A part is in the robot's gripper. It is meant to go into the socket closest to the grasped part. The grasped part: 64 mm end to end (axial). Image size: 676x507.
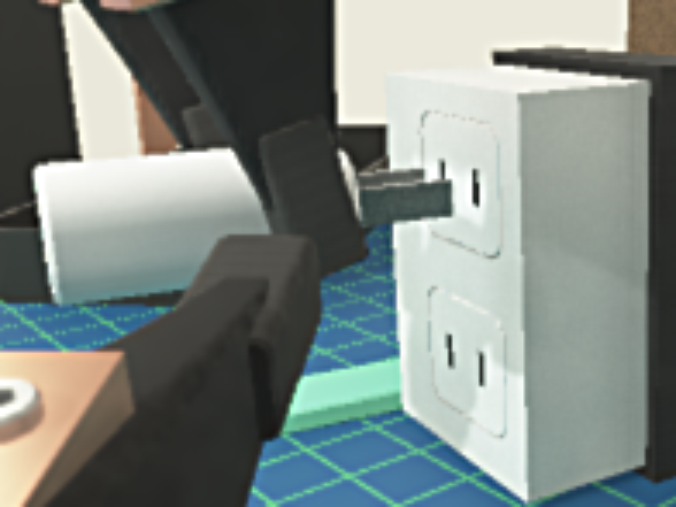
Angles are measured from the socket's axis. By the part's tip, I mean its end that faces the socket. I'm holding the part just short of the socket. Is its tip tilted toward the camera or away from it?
Toward the camera.
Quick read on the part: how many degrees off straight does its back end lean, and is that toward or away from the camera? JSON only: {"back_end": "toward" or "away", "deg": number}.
{"back_end": "away", "deg": 6}
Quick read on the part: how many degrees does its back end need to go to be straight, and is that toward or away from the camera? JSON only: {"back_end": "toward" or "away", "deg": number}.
{"back_end": "toward", "deg": 6}
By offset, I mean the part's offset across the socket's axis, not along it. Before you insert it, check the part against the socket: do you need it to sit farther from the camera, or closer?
Farther
